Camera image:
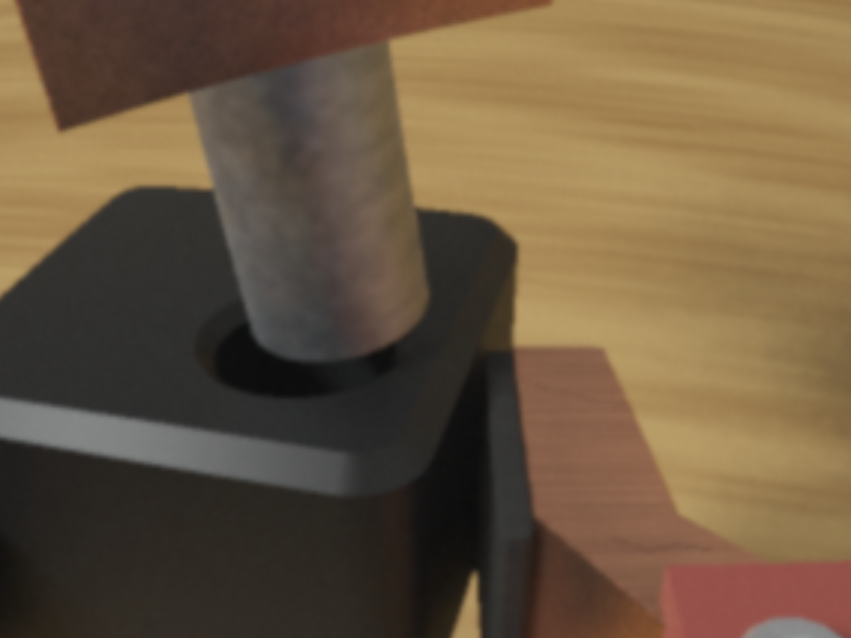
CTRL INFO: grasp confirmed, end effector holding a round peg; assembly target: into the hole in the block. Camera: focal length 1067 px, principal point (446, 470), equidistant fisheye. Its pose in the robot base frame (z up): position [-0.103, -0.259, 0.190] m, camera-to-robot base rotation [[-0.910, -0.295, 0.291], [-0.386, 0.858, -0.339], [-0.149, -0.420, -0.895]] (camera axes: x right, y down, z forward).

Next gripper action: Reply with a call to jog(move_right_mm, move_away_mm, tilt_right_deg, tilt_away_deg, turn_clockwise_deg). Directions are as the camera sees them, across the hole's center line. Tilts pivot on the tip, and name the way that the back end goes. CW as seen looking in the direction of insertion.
jog(-2.4, 0.2, 8, 4, 0)
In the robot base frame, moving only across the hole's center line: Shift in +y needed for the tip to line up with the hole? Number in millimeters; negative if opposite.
1.0
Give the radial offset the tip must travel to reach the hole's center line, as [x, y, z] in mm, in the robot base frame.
[2.1, 1.0, 0.4]
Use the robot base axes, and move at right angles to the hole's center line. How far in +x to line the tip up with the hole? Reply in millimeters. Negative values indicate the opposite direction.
2.1
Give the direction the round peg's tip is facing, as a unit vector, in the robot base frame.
[-0.12, 0.33, -0.94]
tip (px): (339, 305)
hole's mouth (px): (303, 335)
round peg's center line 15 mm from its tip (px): (292, 90)
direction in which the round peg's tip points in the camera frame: [0.12, 0.71, 0.69]
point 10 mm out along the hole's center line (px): (293, 193)
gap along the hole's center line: 2.2 mm
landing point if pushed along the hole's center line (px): (340, 334)
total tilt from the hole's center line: 9°
